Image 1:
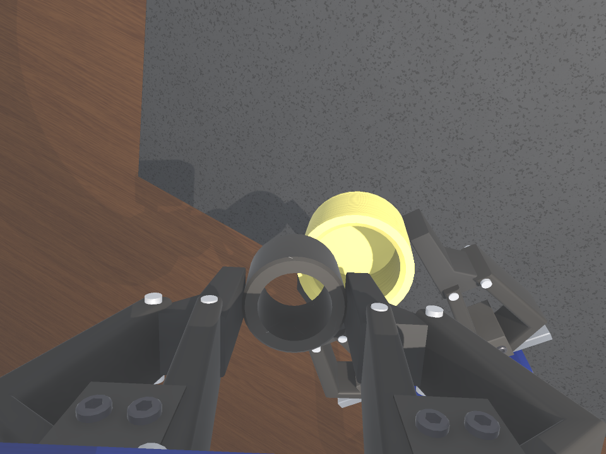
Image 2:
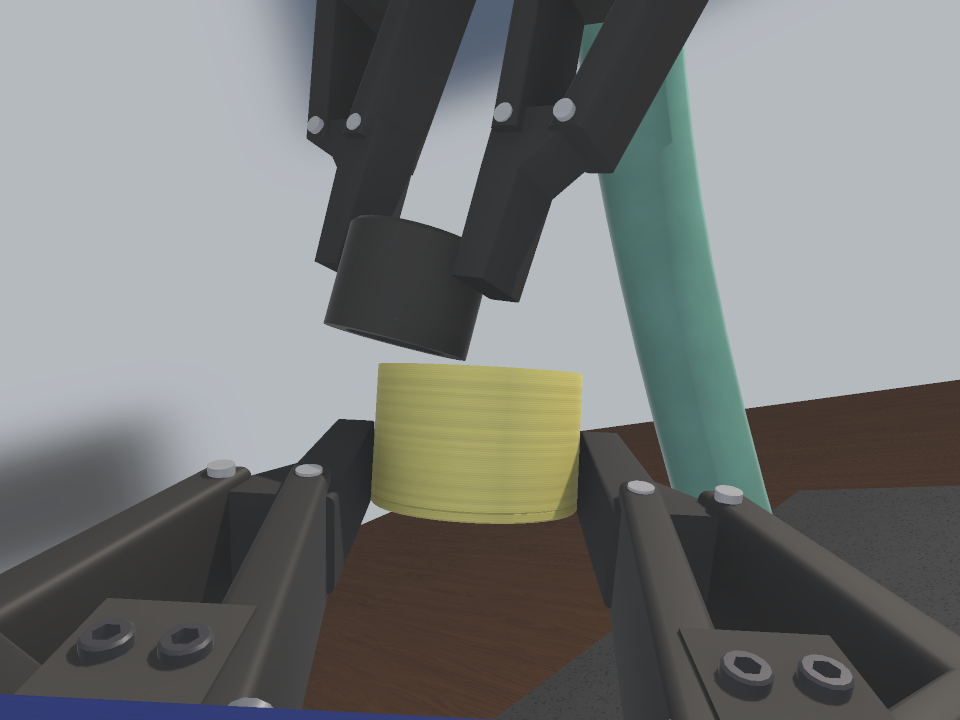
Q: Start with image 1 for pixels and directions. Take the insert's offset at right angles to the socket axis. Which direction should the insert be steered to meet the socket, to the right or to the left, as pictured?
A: It should be steered to the right.
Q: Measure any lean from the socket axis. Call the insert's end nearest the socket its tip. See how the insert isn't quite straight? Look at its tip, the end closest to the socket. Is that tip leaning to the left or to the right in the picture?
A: Left
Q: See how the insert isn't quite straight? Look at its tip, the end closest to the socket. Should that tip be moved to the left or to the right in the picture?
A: Right
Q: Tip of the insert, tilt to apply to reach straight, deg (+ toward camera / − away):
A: 8°
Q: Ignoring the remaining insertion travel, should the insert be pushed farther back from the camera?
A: No.
